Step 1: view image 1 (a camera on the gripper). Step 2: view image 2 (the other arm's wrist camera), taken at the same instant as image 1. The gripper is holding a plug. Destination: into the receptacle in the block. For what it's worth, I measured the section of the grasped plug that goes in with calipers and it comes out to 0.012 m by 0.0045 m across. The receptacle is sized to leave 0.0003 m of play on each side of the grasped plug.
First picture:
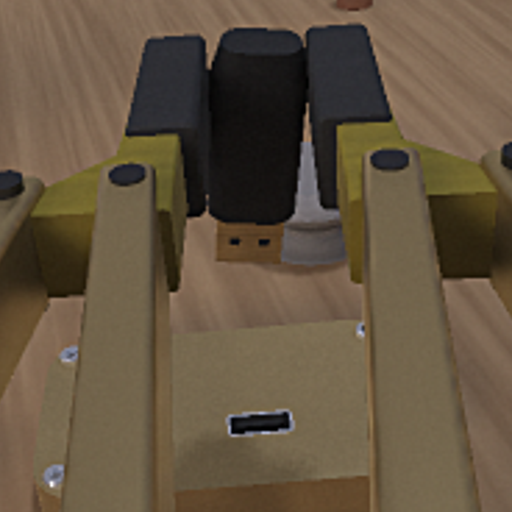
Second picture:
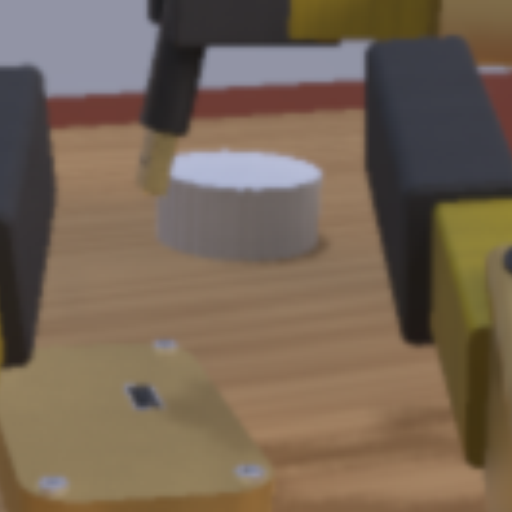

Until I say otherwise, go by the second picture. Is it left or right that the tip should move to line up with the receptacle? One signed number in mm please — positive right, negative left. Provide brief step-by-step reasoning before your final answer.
Tip at [149, 190], receptacle at [143, 397]
Gap along the axis ≈ 43.1 mm
Pushed straight in, it lands at [143, 396]
Its miss has a component of 0.4 px left
Scale that way ≈ 4.88 px/mm
Offset = 0.4 / 4.88 = 0.1 mm
Answer: +0.1

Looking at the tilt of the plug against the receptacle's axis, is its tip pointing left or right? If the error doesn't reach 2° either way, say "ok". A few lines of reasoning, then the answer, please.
Tip at [149, 190]
20 mm back along its center line: [171, 89]
If it were straight, that would be at [153, 89]
The difference has a component of 18.5 px right
At about 5.17 px/mm, that's 18.5 / 5.17 = 3.6 mm
Its top leans asin(3.6 / 20) = 10° that way, so its tip points left
Answer: Left

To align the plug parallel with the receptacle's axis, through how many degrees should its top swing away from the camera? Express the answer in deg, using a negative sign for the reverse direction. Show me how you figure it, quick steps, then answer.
If it were straight, the plug would be seen about 76° from end-on
It's seen about 84° from end-on
Its top leans 84 - 76 = 8° away from the camera, so its tip points toward the camera
Answer: -8

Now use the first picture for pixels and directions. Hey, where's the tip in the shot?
[247, 254]

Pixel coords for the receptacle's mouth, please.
[260, 423]

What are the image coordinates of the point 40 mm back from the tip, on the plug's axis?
[258, 81]

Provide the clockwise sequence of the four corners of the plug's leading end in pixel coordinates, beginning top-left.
[215, 245], [279, 247], [280, 264], [215, 262]

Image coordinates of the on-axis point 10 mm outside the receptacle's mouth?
[257, 387]

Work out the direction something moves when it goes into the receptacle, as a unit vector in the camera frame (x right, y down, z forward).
[0.09, 0.85, 0.51]

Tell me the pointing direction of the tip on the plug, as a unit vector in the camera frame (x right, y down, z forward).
[-0.01, 0.74, 0.68]

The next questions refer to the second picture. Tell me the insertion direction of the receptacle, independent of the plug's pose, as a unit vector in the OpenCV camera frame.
[-0.02, 0.95, 0.31]

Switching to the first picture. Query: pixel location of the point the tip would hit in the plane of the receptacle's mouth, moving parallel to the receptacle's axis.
[260, 423]
